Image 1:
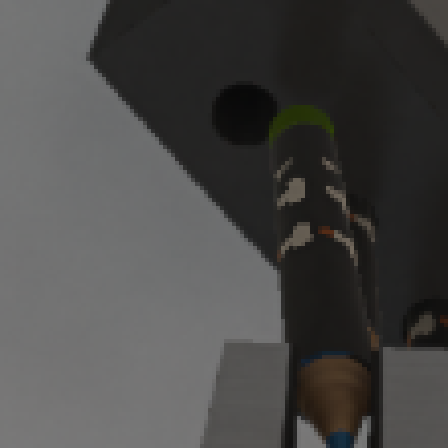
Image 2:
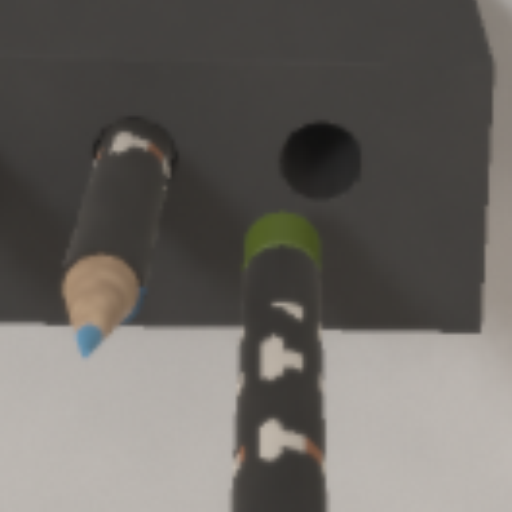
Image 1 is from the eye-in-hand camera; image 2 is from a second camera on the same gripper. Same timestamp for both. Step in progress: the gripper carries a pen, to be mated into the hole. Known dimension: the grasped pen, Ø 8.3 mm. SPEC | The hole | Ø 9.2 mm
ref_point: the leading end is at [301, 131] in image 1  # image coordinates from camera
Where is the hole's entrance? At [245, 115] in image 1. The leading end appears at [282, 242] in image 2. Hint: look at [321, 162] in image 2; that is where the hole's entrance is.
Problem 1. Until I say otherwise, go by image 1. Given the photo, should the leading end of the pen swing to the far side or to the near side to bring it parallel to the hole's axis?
near side

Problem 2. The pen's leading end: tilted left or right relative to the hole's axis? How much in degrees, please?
left, 2°

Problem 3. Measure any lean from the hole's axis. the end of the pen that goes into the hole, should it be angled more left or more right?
right

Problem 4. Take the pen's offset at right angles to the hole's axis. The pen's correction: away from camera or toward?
Away from the camera.

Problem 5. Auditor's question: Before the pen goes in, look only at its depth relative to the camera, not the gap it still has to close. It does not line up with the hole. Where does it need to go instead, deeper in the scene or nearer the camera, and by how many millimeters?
Deeper in the scene, 1 mm
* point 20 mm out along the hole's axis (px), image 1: [239, 174]
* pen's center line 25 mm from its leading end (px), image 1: [309, 201]
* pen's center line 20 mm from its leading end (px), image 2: [281, 337]
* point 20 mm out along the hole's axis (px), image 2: [321, 233]
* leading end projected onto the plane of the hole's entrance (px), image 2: [283, 214]
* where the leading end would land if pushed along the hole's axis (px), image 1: [301, 110]
